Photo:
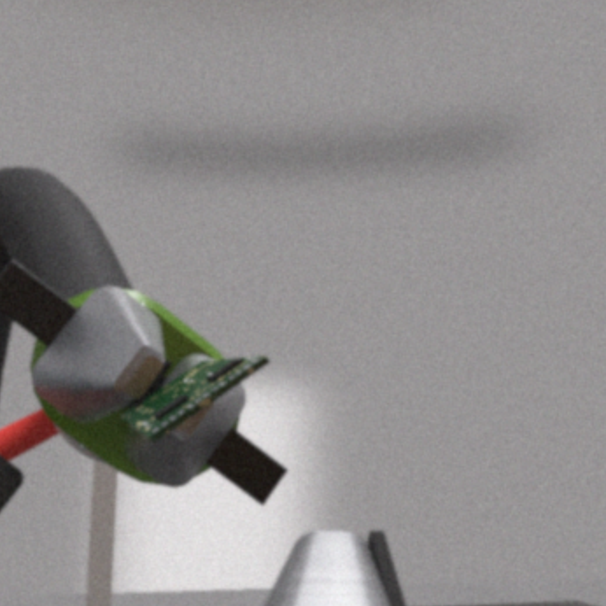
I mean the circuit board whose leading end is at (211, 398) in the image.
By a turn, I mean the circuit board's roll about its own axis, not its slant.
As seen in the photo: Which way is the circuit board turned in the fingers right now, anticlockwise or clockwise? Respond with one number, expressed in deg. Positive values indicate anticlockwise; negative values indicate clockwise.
-19.2
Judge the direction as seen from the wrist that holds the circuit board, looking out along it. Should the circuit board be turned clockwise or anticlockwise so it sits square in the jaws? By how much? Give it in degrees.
clockwise, 19.2°
